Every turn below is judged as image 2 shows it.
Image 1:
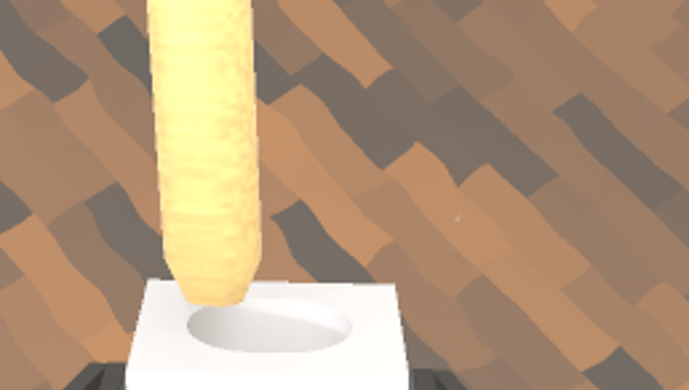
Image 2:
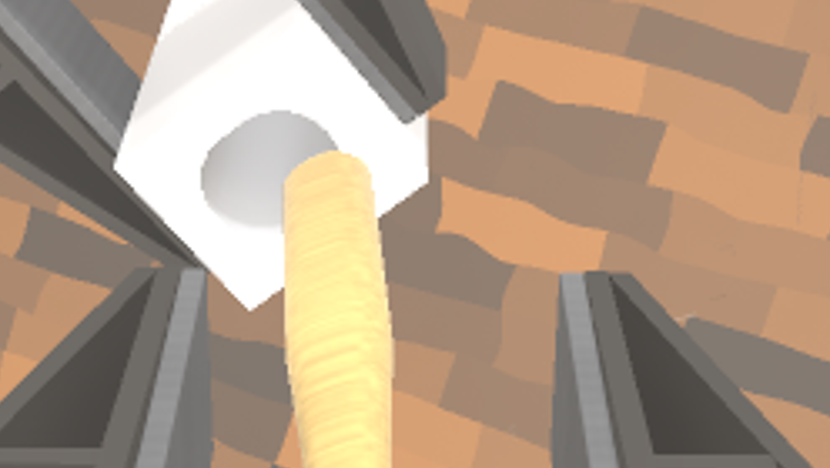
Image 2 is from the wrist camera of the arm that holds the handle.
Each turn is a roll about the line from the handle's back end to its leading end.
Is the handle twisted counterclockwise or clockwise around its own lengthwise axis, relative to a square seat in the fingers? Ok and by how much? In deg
21° counterclockwise
